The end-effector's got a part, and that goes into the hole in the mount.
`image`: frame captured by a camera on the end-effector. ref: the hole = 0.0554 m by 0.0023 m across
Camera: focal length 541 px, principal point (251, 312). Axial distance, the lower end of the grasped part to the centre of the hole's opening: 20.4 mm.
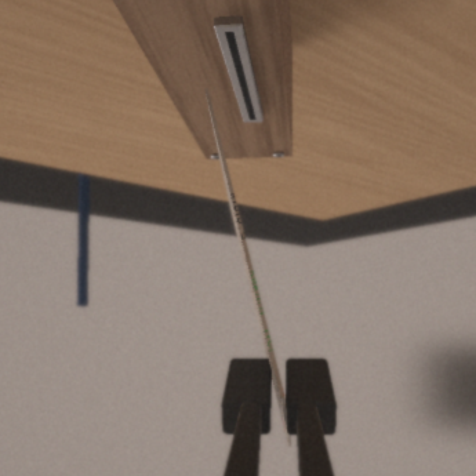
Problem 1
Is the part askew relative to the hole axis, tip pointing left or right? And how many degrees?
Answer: Left, 11 deg
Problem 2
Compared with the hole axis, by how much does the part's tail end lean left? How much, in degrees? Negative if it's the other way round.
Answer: -11
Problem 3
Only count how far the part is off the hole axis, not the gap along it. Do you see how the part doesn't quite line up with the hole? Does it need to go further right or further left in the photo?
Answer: It needs to go further right.
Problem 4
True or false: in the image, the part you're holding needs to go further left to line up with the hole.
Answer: False
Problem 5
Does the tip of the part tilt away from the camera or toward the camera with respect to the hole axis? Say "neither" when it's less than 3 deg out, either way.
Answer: Away
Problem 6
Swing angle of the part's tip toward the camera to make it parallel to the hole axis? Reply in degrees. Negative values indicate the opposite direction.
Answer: 23
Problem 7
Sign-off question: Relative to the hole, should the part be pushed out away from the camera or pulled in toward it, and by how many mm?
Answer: In toward the camera, 6.1 mm
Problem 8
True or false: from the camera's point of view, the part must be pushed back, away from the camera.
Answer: False
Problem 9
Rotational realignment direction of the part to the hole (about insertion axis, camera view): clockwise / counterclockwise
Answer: counterclockwise
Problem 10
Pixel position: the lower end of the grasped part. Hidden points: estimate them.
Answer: (220, 156)
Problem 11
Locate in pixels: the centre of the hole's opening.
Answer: (243, 83)
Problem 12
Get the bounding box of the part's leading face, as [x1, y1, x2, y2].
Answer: [205, 92, 232, 205]
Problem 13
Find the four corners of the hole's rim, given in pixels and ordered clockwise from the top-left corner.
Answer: (224, 32), (233, 31), (256, 119), (249, 119)
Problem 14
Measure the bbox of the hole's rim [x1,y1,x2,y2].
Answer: [224, 31, 256, 119]
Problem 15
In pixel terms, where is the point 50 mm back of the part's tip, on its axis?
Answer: (255, 297)
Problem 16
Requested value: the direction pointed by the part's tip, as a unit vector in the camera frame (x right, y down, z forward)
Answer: [-0.21, -0.88, 0.42]
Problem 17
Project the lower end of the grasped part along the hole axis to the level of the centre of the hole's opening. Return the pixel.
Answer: (220, 92)
